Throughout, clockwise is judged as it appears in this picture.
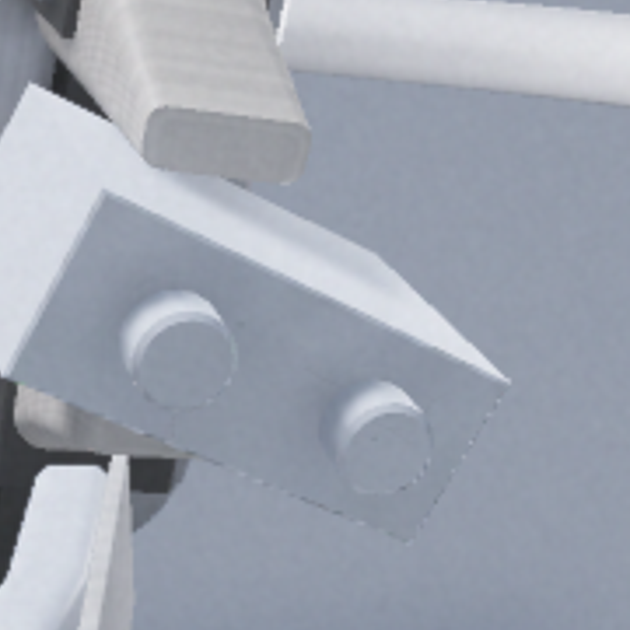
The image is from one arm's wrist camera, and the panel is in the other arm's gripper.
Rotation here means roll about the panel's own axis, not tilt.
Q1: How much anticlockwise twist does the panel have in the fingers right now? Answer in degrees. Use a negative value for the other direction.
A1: -19
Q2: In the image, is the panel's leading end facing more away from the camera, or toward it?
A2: toward
